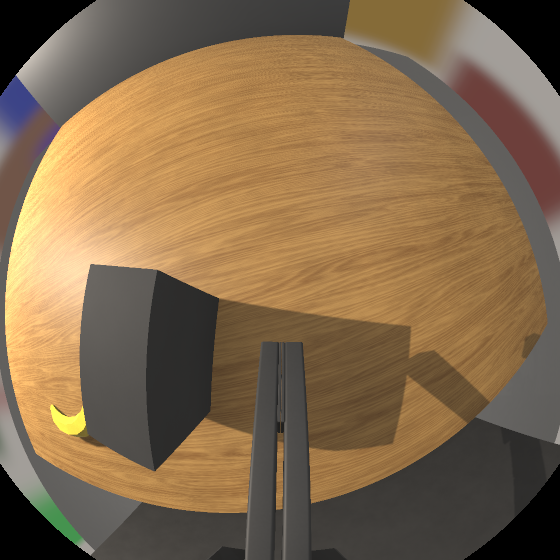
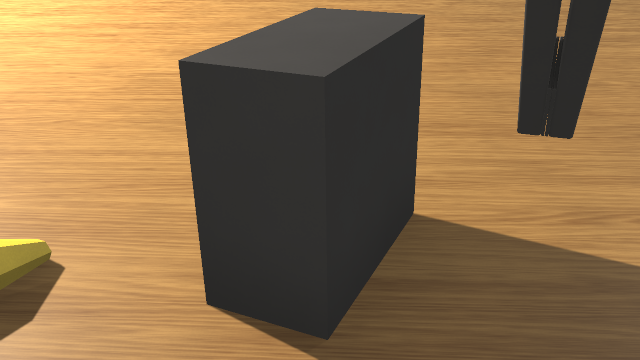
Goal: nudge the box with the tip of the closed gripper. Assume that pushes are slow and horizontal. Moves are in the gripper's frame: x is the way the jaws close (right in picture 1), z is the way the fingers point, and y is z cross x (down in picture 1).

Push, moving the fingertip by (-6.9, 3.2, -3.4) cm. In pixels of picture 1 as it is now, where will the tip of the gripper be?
(158, 420)

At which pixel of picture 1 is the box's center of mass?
(156, 359)

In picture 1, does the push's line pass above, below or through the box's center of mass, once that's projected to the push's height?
Below it

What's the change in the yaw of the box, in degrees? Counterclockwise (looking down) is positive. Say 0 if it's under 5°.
-20
